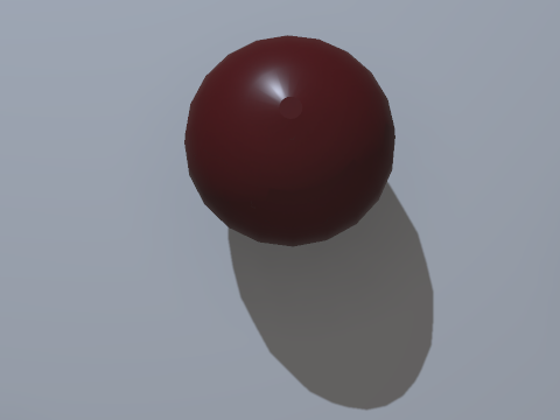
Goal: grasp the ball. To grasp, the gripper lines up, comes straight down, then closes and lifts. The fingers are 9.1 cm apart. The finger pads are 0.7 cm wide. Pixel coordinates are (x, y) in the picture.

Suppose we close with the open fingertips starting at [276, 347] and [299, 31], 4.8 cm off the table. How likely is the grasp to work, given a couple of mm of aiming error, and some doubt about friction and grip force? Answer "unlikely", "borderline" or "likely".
borderline
